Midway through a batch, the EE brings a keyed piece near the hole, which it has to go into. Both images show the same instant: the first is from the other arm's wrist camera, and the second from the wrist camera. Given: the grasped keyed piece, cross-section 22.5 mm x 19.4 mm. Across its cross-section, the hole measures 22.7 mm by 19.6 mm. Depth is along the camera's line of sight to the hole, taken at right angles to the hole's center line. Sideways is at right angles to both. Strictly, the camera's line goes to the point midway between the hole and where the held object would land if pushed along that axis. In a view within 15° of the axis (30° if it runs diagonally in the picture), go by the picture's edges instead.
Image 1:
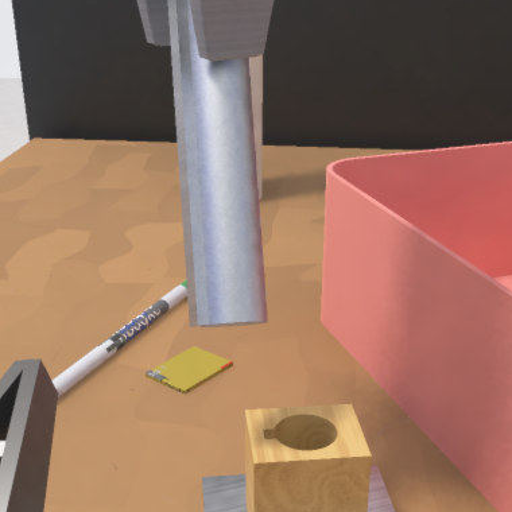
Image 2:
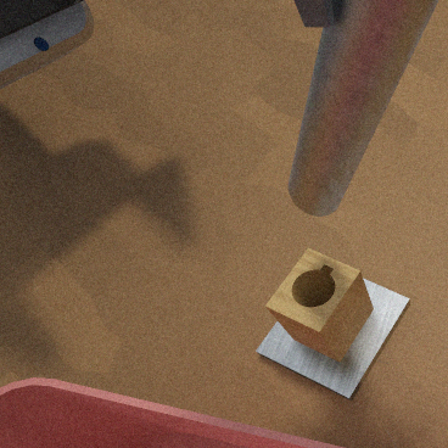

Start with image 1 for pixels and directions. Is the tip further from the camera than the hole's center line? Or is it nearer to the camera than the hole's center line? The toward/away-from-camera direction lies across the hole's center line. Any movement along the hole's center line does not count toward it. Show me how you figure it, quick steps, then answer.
Image 1: tip at [233, 324], hole at [305, 431]
Image 2: tip at [315, 191], hole at [313, 288]
Let g be the gap along the axis, d the offset away from image 1's camera, and s the offset to the right in image 1
s ≈ -21.4 mm
In image 1 it looks 29.5 mm out along the axis: 0.83 g + 0.56 d + 0.03 s = 29.5
In image 2 it looks 31.0 mm out along the axis: 0.59 g - 0.74 d - 0.34 s = 31.0
Solving: g = 37.7 mm, d = -2.0 mm
Answer: nearer
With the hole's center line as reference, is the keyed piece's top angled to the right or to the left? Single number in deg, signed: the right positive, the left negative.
-5
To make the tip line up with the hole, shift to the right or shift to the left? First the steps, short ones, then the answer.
Tip at [233, 324], hole at [305, 431]
Gap along the axis ≈ 37.9 mm
Pushed straight in, it lands at [235, 435]
Its miss has a component of 69.9 px to the left
Scale that way ≈ 3.27 px/mm
Offset = 69.9 / 3.27 = 21.4 mm
Answer: right
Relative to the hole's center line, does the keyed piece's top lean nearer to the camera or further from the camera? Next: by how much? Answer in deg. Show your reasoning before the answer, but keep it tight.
If it were straight, the keyed piece would be seen about 63° from end-on
It's seen about 93° from end-on
Its top leans 93 - 63 = 30° further from the camera, so its tip points nearer to the camera
Answer: further, 30°
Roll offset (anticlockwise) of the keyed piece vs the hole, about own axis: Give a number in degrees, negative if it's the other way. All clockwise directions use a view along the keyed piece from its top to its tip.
27
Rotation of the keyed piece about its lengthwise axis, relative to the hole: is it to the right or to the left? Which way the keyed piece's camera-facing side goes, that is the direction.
right
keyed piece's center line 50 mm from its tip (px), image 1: [221, 151]
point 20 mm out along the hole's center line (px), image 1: [307, 375]
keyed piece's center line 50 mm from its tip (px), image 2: [346, 102]
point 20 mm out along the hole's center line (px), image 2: [298, 261]
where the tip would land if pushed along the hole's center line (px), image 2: [339, 252]
